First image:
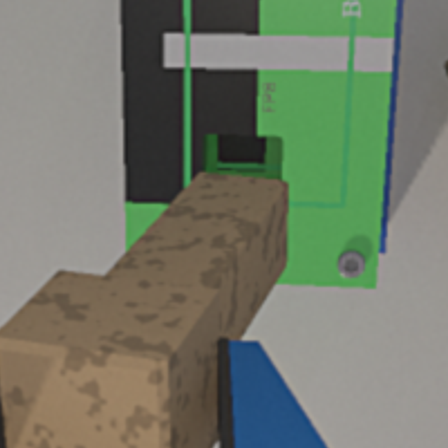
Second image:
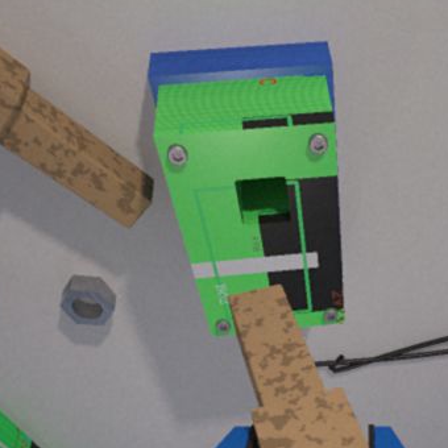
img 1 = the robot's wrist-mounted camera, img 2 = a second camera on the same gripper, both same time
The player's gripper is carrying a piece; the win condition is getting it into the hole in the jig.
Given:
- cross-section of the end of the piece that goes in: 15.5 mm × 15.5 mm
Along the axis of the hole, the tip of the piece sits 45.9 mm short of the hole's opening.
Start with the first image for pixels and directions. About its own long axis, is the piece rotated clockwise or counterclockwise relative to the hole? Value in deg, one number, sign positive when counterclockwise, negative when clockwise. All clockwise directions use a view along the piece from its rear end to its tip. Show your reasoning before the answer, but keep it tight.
Across its tip, its midline runs from x=201, y=215 to x=285, y=224
Matched to the hole, that would run from x=201, y=215 to x=285, y=224
So it's rolled about 0°
=> 0
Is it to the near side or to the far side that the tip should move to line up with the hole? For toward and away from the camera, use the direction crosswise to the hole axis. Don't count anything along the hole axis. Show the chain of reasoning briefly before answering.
The first image: tip at x=243, y=219, hole at x=242, y=174
The second image: tip at x=258, y=311, hole at x=263, y=201
Let g be the gap along the axis, d the offset away from the first image's camera, and s the offset to the right in the first image
s ≈ 2.7 mm
In the first image it looks 6.9 mm out along the axis: 0.28 g + 0.96 d - 0.02 s = 6.9
In the second image it looks 29.2 mm out along the axis: 0.54 g - 0.82 d - 0.17 s = 29.2
Solving: g = 45.7 mm, d = -6.1 mm
=> far side
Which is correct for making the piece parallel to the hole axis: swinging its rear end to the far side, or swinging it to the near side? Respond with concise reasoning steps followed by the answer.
Tip at x=243, y=219
50 mm back along its center line: x=137, y=359
If it were straight, that would be at x=208, y=337
The difference has a component of 45.8 px to the far side
At about 7.02 px/mm, that's 45.8 / 7.02 = 6.5 mm
Its rear end leans asin(6.5 / 50) = 7° that way, so its tip points to the near side
=> near side
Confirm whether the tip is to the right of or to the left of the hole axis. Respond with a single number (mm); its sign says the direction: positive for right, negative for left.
2.7
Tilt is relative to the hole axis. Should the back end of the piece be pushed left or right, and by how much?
Right, 9°
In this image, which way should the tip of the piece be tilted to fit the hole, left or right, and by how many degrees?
Left, 9 degrees
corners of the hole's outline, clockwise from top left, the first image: x=202, y=133, x=283, y=136, x=281, y=214, x=202, y=211
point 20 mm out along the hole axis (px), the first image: x=232, y=202
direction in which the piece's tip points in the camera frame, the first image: [0.32, -0.46, 0.83]
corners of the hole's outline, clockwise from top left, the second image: x=233, y=180, x=285, y=175, x=291, y=221, x=242, y=225
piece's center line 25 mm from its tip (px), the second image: x=278, y=366
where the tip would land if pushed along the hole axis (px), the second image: x=252, y=216
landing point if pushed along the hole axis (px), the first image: x=263, y=151
